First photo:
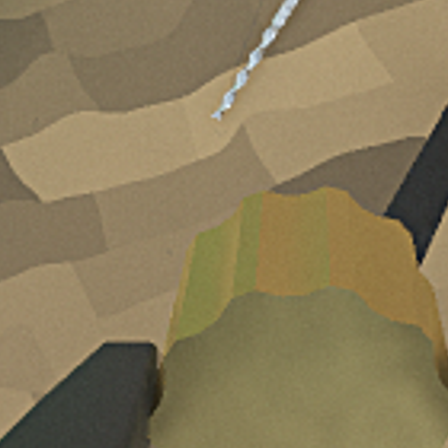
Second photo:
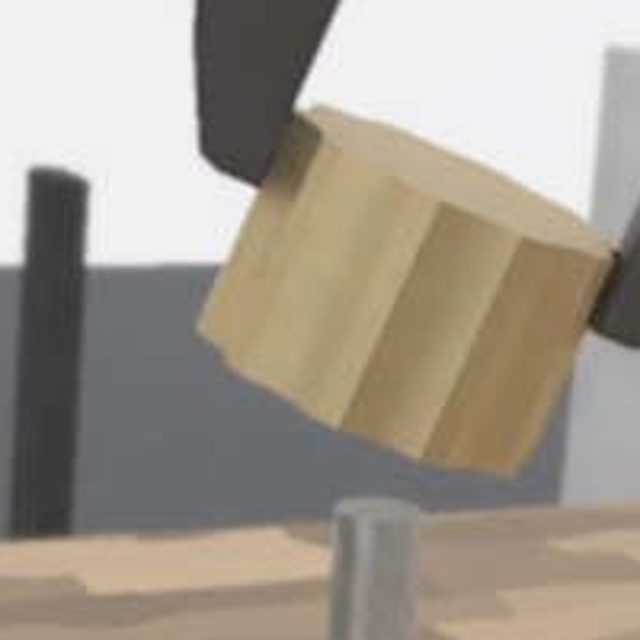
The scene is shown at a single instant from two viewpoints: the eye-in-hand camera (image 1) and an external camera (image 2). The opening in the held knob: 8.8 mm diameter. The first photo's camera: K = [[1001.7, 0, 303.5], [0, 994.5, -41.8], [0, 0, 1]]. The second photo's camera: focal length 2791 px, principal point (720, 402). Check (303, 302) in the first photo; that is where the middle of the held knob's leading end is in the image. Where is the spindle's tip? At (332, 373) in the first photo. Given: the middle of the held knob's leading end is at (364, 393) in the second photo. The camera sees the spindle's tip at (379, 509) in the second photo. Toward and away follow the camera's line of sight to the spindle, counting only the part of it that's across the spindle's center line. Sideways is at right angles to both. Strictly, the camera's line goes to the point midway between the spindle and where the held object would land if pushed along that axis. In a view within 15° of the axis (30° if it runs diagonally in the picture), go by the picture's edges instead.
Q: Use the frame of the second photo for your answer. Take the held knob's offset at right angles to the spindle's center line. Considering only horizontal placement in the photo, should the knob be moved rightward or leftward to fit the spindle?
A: It should be moved rightward.

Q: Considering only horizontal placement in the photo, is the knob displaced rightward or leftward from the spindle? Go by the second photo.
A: It's displaced leftward.

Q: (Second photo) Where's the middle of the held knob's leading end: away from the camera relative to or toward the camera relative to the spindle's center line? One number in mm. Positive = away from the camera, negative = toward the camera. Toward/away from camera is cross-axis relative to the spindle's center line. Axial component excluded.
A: 15.6

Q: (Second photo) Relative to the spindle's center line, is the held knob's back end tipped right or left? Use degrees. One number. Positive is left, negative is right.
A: -19

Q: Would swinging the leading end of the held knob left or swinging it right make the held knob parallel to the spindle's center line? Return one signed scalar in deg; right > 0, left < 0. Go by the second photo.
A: 19
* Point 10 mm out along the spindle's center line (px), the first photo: (310, 415)
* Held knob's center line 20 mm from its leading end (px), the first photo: (303, 398)
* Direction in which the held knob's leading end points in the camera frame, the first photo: [0.00, -0.24, 0.97]
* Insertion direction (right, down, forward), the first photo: [0.33, -0.20, 0.92]
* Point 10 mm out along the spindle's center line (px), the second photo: (387, 408)
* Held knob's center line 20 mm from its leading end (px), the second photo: (444, 215)
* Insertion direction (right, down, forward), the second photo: [-0.10, 0.97, 0.22]
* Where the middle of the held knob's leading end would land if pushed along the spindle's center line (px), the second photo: (358, 467)
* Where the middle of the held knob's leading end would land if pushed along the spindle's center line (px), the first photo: (321, 275)

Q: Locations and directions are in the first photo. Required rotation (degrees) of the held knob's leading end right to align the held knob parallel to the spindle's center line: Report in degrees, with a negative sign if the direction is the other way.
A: 18

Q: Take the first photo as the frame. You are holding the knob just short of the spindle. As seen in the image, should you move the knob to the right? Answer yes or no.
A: Yes
